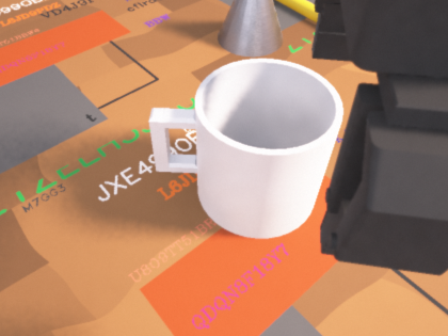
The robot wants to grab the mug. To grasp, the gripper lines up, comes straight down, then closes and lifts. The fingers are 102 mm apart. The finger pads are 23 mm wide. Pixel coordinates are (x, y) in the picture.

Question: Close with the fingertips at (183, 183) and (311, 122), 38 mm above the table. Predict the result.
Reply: It's held firmly, and lifts cleanly.
